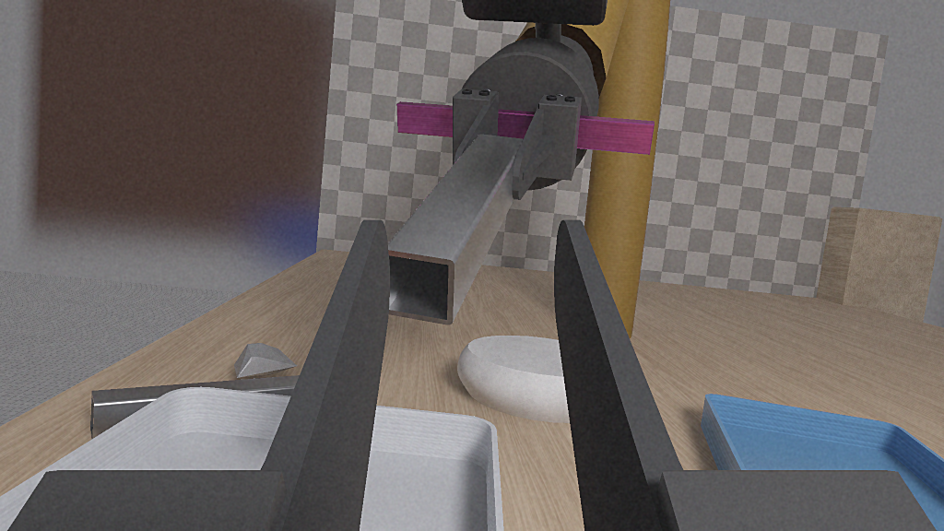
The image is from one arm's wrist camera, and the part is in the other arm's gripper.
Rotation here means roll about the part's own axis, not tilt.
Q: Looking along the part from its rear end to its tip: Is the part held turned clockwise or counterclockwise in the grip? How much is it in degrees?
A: counterclockwise, 2°

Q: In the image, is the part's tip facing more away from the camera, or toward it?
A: toward

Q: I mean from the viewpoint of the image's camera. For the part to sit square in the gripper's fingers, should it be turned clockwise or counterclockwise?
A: counterclockwise
